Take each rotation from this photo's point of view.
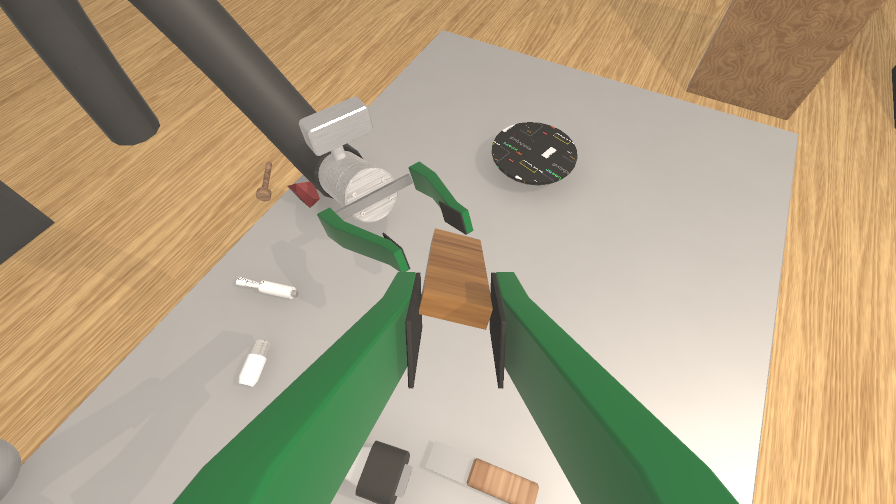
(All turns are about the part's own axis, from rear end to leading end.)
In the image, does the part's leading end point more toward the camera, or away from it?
Away

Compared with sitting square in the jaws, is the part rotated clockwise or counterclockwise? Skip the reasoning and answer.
Clockwise
